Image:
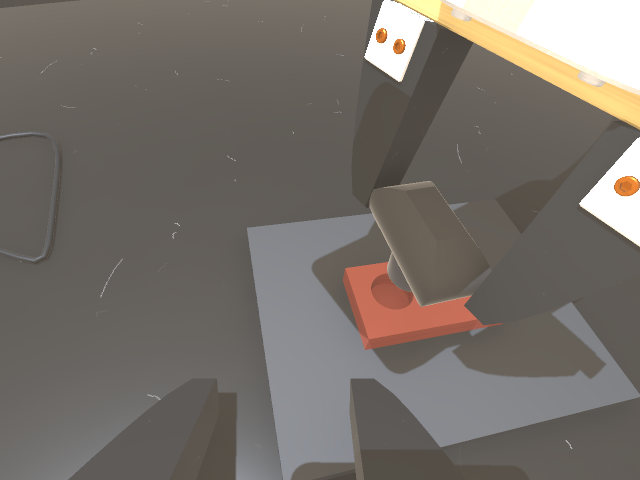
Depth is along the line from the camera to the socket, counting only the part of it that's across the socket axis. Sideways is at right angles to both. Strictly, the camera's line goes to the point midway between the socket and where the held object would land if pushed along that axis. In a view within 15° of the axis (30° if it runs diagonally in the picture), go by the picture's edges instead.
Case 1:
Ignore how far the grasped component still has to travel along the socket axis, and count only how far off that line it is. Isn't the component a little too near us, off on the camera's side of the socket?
Yes

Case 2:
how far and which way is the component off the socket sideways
4 mm right

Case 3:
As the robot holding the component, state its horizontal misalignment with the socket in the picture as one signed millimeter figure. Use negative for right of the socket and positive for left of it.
-4 mm

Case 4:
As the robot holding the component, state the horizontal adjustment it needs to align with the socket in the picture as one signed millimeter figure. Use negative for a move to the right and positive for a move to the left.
+4 mm
